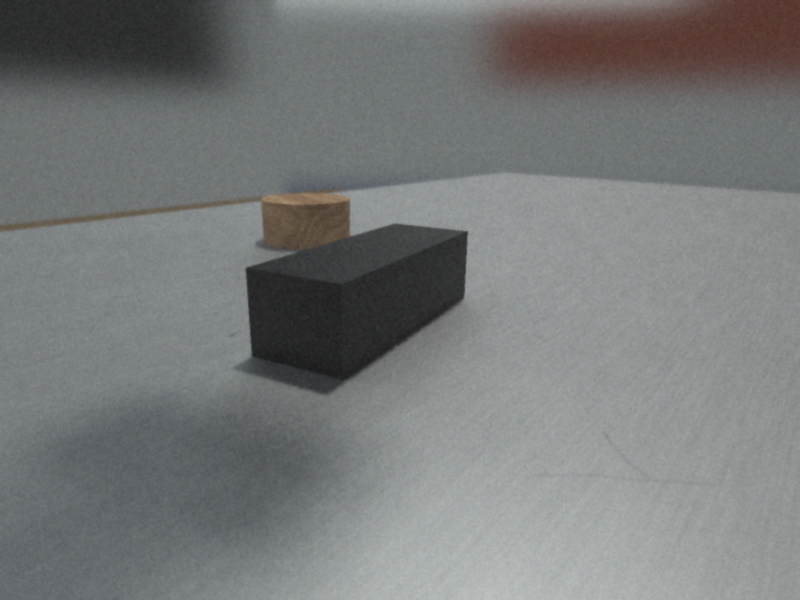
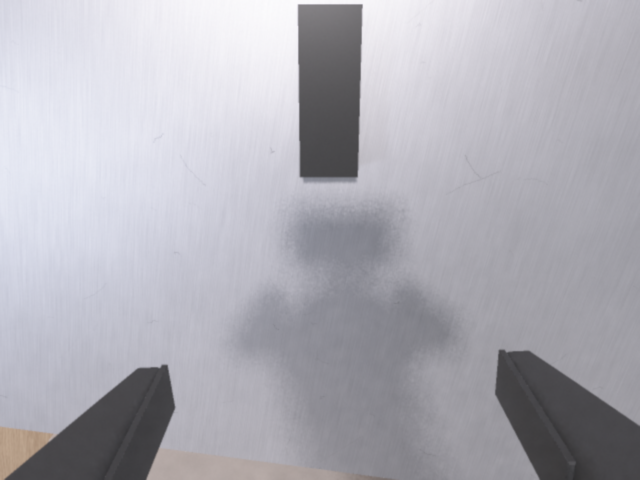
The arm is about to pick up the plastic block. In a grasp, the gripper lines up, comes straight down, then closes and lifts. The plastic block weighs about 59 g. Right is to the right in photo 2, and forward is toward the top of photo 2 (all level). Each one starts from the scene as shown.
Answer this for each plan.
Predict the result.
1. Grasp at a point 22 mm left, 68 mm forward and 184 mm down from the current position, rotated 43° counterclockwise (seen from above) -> A finger catches its edge, and pushes it aside.
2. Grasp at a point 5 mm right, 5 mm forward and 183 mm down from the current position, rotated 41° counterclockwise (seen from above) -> It slips out as the fingers close.
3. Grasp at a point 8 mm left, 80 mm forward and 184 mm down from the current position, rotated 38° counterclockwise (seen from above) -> It slips out as the fingers close.
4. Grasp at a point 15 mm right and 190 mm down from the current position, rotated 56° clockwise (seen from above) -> A finger hits the plastic block on the way in.
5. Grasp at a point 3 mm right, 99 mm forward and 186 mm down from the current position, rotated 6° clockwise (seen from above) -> The fingers miss it, and close on air.
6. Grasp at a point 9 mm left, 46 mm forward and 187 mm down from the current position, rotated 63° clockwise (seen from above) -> A finger hits the plastic block on the way in.
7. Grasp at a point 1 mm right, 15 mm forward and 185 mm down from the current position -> It's held firmly, and lifts cleanly.
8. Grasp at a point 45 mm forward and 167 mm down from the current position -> The fingers miss it, and close on air.
